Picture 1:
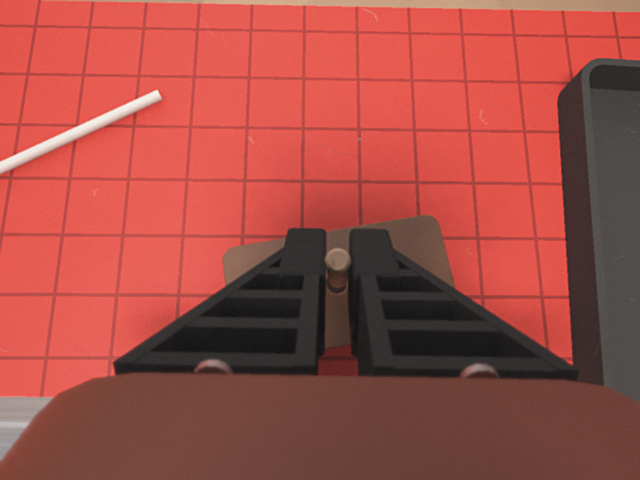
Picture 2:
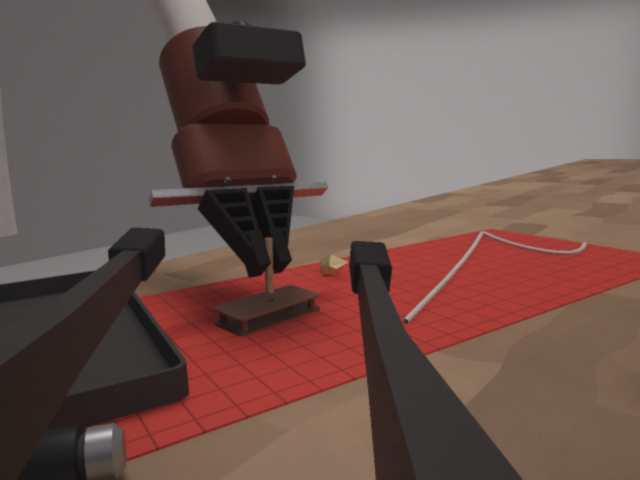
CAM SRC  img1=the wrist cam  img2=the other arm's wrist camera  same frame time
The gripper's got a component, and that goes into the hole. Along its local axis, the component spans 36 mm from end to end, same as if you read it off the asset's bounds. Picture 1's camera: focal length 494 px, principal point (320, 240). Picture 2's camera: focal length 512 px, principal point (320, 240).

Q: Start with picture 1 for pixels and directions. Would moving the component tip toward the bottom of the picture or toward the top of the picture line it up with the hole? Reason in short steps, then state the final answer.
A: Leading end at (338, 278), hole at (336, 283)
Gap along the axis ≈ 5.1 mm
Pushed straight in, it lands at (337, 281)
Its miss has a component of 2.4 px toward the top of the picture
Scale that way ≈ 3.38 px/mm
Offset = 2.4 / 3.38 = 0.7 mm
Answer: down
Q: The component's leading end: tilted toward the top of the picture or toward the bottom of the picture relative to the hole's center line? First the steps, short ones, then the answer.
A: Leading end at (338, 278)
30 mm back along its center line: (337, 264)
If it were straight, that would be at (346, 256)
The difference has a component of 7.7 px toward the bottom of the picture
At about 4.37 px/mm, that's 7.7 / 4.37 = 1.8 mm
Its rear end leans asin(1.8 / 30) = 3° that way, so its leading end points toward the top of the picture
Answer: up
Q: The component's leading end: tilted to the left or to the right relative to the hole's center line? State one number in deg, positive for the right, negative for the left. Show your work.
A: Leading end at (338, 278)
30 mm back along its center line: (337, 264)
If it were straight, that would be at (346, 256)
The difference has a component of 8.7 px to the left
At about 4.45 px/mm, that's 8.7 / 4.45 = 2.0 mm
Its rear end leans asin(2.0 / 30) = 4° that way, so its leading end points to the right
Answer: 4
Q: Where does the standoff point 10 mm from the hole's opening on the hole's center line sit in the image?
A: (339, 278)
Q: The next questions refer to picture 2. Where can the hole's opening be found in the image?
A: (269, 300)
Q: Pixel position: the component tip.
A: (269, 292)
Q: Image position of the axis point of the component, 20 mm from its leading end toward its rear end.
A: (268, 262)
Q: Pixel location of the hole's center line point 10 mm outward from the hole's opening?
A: (268, 285)
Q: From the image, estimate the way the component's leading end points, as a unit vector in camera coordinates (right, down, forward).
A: [0.02, 0.99, 0.12]
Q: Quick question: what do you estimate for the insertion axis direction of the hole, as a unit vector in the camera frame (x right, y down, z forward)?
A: [0.04, 0.98, 0.20]
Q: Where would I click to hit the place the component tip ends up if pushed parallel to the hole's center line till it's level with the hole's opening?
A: (270, 300)
